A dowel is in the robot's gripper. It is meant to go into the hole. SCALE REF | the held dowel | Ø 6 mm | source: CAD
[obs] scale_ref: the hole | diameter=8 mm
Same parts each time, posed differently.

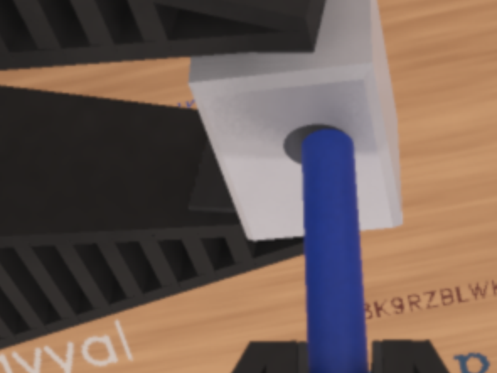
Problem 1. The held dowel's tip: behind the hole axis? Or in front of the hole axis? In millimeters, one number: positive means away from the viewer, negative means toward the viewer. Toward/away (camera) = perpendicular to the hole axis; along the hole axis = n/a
-1.1
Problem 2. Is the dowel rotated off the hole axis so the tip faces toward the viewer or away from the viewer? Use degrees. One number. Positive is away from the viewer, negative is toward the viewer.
-1
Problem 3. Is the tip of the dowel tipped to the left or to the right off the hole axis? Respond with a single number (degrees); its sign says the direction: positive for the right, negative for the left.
-2
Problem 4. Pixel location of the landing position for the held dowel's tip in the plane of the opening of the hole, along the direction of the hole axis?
(327, 140)

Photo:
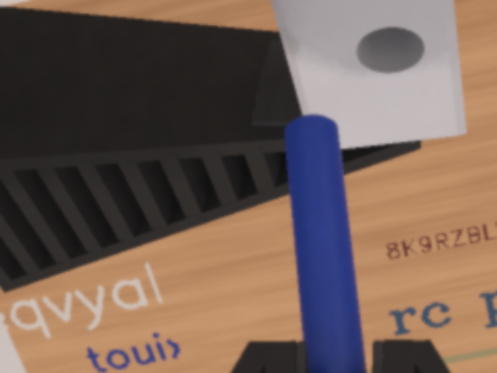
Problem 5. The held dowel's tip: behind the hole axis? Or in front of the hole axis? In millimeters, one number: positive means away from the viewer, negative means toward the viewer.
0.2
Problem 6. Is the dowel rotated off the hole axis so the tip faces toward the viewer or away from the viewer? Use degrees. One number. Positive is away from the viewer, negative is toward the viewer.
-6
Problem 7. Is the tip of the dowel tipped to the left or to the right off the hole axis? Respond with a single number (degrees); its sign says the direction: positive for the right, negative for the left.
-4
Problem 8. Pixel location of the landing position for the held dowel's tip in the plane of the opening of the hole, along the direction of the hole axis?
(309, 55)

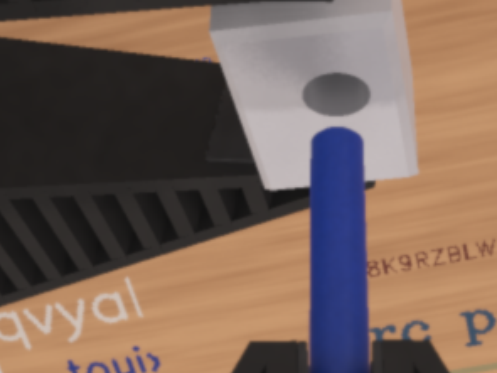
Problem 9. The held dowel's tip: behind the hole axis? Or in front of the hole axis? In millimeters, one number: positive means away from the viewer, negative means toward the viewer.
0.7
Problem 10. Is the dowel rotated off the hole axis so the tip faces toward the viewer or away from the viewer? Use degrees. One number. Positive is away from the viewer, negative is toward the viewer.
0
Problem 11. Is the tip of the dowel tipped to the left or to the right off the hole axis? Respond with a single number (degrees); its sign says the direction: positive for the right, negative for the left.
0
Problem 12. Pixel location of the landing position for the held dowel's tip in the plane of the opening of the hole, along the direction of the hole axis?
(336, 99)

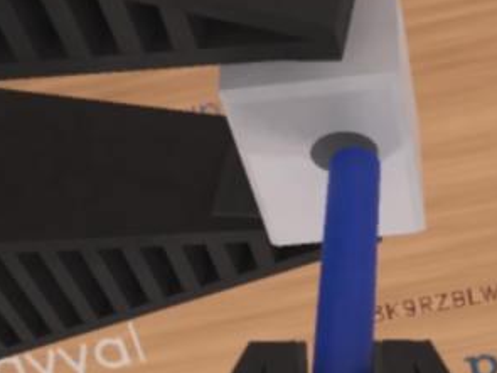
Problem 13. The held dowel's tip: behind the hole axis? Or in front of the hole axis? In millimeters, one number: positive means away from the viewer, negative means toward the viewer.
0.7
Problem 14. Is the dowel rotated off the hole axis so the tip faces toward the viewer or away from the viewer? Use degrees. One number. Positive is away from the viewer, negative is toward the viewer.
6
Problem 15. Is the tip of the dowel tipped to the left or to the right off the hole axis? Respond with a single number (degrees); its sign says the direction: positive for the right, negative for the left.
4
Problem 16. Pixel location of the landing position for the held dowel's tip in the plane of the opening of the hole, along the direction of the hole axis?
(355, 156)

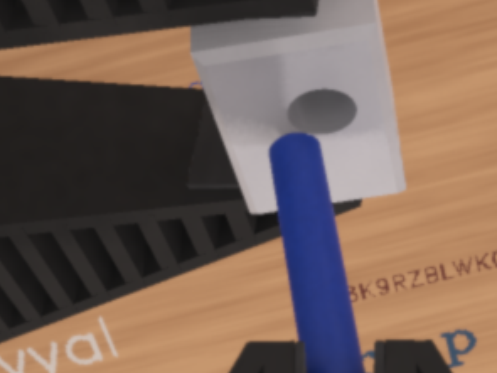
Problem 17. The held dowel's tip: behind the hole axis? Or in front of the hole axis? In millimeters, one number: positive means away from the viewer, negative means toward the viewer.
2.4
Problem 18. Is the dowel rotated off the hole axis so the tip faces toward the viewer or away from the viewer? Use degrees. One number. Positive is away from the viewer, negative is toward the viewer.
0
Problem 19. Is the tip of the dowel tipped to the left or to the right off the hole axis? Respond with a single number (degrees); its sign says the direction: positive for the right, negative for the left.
-5
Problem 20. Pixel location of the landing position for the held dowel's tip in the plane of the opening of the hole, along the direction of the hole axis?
(292, 128)

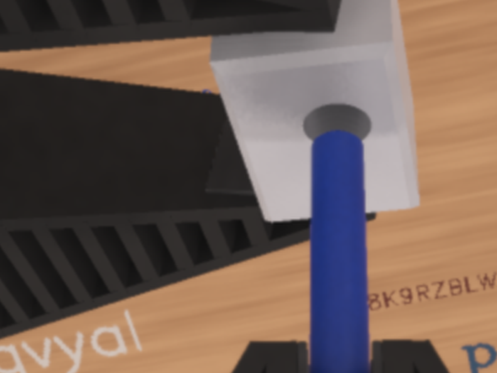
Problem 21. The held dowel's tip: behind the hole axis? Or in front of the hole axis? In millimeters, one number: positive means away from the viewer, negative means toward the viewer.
0.0
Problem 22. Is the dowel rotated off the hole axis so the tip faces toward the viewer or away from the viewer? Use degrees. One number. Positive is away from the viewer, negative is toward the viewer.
0
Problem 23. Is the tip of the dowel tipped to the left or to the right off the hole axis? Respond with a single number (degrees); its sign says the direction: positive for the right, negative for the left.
0
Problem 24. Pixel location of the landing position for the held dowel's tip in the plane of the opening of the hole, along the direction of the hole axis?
(337, 126)

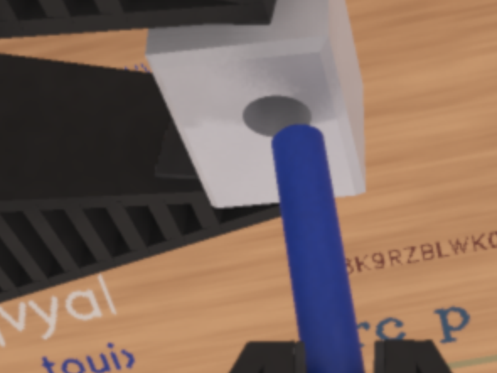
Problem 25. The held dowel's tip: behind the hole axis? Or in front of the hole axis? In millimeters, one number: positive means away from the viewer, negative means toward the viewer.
-0.9
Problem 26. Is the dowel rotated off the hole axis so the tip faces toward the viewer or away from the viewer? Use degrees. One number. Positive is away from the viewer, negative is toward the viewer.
0
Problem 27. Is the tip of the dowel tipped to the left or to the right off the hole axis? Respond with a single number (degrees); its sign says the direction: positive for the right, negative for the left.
-8
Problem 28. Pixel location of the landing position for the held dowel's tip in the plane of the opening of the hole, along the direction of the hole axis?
(297, 112)

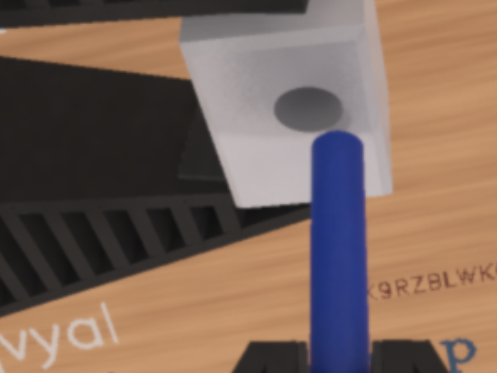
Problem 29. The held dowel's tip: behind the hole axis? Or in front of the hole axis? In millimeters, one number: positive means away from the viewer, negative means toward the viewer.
2.4
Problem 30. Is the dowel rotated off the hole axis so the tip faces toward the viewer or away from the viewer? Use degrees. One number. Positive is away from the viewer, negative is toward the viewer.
0
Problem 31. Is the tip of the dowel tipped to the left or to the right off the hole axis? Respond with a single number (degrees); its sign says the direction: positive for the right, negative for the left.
0
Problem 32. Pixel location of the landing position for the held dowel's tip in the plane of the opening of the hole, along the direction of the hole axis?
(337, 123)
